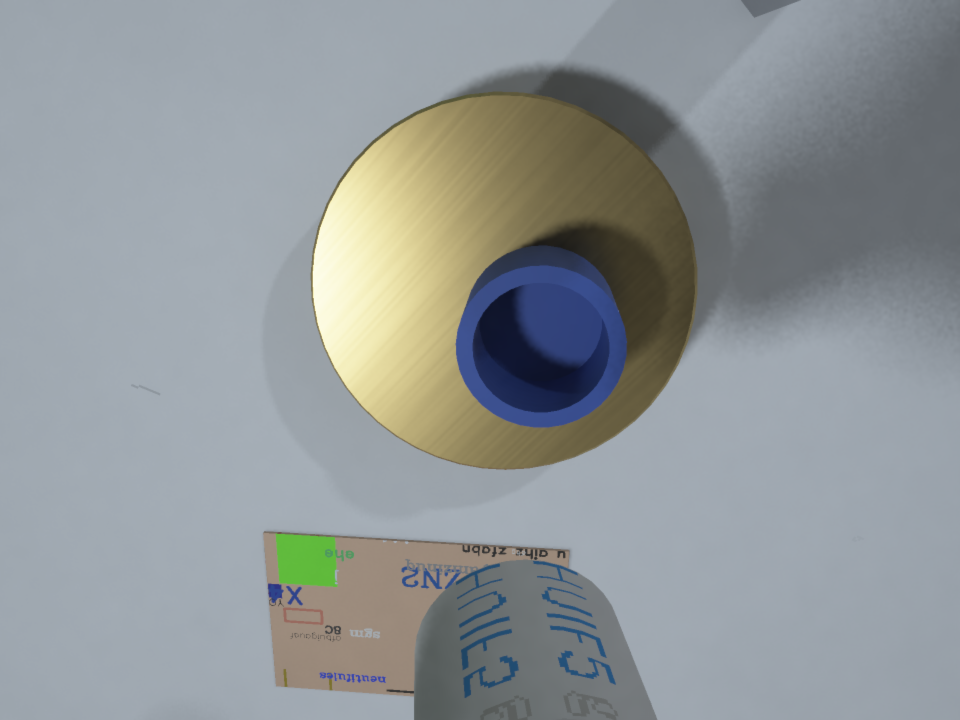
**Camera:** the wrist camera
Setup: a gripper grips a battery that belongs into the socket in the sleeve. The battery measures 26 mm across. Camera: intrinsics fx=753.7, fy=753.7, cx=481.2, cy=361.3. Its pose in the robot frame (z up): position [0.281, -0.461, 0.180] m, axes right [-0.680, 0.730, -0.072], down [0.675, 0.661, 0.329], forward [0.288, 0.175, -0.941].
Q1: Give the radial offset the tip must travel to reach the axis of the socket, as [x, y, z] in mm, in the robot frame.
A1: [-15.8, -11.5, 0.0]
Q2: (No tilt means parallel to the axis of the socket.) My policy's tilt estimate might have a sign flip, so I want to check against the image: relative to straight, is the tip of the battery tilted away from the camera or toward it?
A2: The tip is tilted away from the camera.
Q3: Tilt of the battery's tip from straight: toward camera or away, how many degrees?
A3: Away, 2°
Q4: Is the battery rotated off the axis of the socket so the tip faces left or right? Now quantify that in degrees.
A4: Left, 9°
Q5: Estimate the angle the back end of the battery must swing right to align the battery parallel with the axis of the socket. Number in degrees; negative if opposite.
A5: -9
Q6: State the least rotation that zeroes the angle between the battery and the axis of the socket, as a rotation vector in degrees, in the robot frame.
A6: [5, 7, 0]
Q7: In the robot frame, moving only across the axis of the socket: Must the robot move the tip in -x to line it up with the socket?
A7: Yes
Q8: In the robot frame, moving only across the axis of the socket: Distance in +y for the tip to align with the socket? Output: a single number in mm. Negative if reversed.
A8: -11.5
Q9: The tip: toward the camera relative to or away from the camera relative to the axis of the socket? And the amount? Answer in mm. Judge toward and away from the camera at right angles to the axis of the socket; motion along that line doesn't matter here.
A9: Away, 19.4 mm
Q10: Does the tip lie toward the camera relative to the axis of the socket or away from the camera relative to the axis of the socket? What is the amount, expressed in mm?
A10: Away, 19.4 mm
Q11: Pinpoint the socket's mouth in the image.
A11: (540, 349)
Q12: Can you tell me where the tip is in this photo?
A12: (518, 648)
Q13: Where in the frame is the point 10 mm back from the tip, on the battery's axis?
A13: (529, 706)
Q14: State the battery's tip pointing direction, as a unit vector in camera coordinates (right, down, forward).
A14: [-0.08, -0.30, 0.95]
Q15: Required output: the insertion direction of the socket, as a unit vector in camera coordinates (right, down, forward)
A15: [0.07, -0.33, 0.94]
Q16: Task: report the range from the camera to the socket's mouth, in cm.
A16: 14.6 cm
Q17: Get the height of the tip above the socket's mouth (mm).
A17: 61.2 mm
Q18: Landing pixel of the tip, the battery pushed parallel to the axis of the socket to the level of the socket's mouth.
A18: (526, 440)
